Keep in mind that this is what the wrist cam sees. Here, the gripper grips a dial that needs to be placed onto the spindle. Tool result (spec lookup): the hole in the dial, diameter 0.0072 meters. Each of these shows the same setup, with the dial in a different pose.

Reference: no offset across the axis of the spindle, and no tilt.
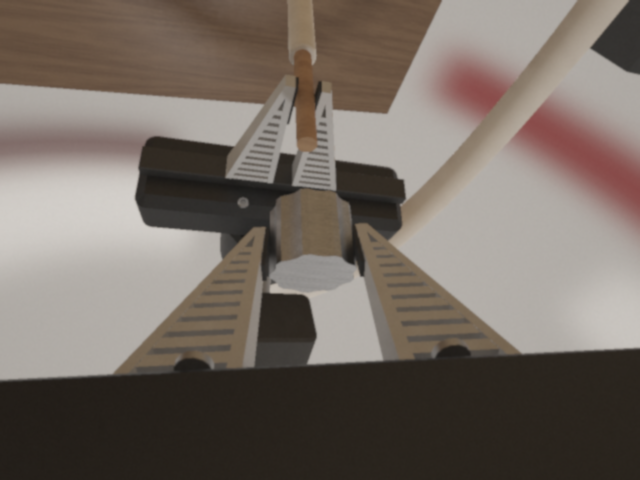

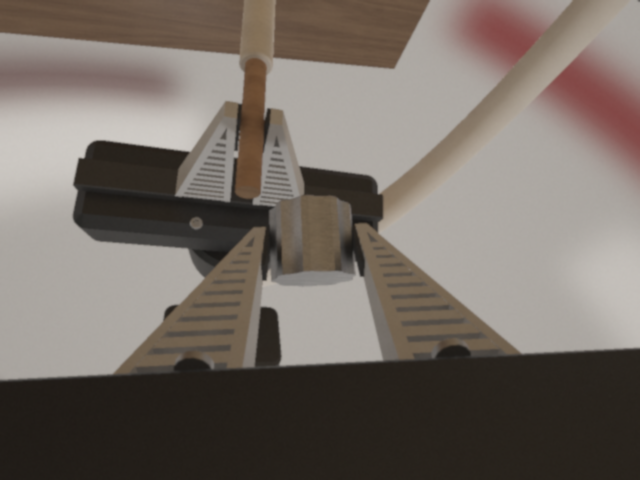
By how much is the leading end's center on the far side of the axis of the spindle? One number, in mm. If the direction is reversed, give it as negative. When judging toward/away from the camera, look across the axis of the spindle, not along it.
+5.9
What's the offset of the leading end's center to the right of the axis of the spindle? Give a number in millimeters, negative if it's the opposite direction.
+17.5
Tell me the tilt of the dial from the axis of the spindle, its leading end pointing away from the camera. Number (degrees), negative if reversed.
-7
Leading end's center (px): (310, 209)
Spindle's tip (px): (248, 192)
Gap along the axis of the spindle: 1.6 mm

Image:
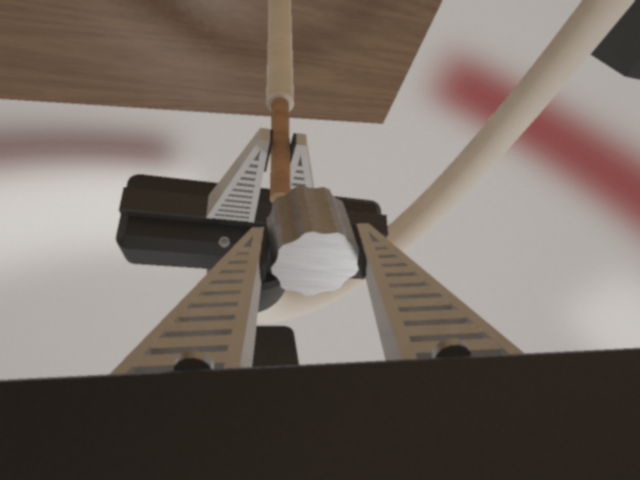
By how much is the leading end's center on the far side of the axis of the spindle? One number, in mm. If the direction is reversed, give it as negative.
-7.9
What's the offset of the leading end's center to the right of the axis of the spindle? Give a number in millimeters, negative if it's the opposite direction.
+7.9
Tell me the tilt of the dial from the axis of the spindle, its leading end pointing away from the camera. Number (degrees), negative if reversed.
+18
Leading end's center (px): (306, 217)
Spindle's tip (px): (280, 199)
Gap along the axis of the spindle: 12.9 mm

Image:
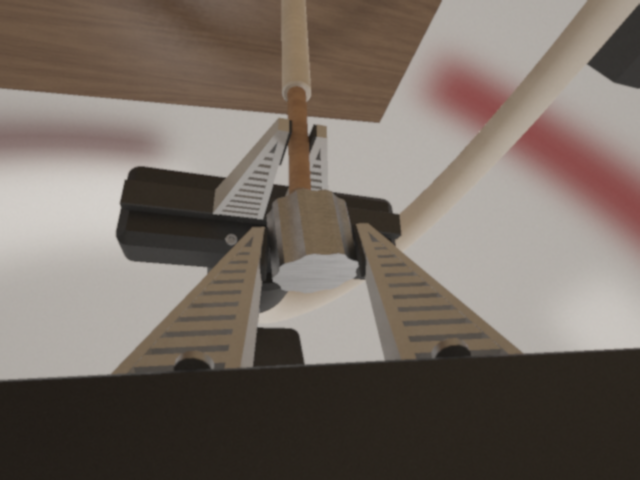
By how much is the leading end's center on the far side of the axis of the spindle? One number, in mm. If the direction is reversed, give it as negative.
-1.6
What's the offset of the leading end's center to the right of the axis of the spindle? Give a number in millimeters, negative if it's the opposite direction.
+1.7
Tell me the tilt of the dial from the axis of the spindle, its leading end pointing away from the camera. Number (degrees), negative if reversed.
0
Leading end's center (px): (306, 212)
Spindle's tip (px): (300, 194)
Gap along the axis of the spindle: 8.0 mm

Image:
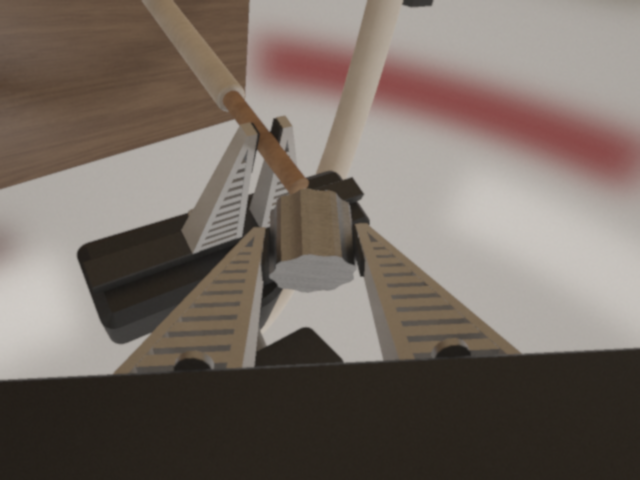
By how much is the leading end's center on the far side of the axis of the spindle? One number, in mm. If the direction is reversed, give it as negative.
+0.3
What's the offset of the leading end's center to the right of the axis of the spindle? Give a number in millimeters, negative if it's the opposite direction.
-1.8
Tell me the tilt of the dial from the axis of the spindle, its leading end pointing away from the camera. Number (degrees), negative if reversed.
+11
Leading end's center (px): (310, 212)
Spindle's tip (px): (298, 187)
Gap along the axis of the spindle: 9.2 mm

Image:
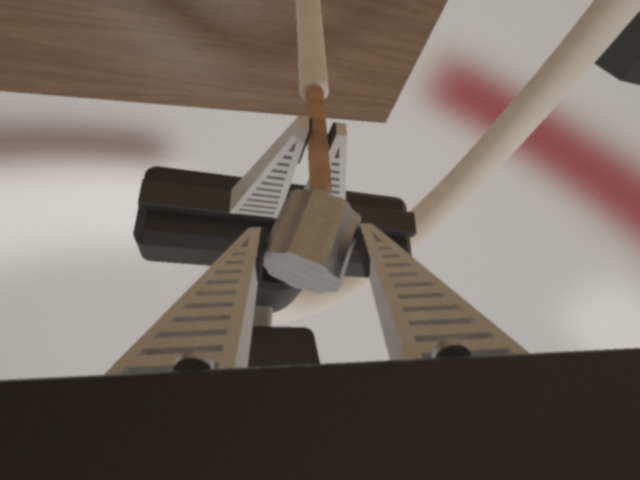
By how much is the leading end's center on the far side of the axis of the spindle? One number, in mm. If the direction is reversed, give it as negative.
-1.6
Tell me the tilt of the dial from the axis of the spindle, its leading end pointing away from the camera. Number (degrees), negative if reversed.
-2
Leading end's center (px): (322, 212)
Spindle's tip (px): (321, 192)
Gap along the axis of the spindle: 8.8 mm

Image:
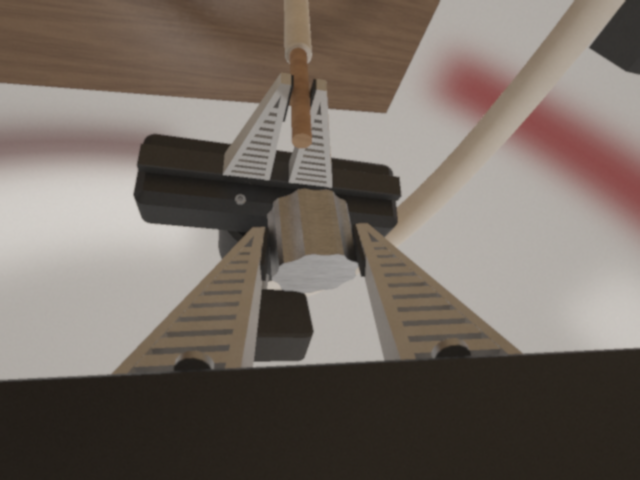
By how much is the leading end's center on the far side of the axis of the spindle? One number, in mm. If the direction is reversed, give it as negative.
-1.3
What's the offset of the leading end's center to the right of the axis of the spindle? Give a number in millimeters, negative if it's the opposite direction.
+0.8
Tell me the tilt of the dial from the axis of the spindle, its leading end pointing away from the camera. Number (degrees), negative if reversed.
0
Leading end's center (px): (307, 212)
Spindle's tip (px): (301, 141)
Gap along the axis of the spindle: 29.8 mm

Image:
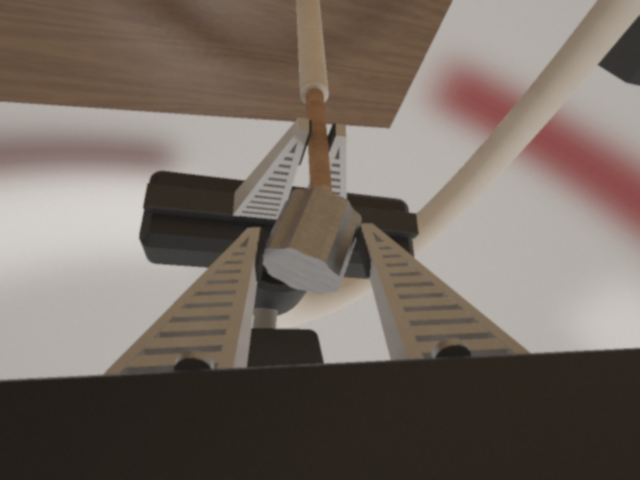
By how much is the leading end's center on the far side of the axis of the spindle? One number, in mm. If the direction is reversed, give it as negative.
-2.6
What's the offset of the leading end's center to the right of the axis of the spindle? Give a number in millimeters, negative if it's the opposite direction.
+0.2
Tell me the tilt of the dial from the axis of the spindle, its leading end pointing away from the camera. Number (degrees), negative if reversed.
+1
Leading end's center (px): (323, 213)
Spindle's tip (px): (321, 191)
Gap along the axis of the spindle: 10.2 mm
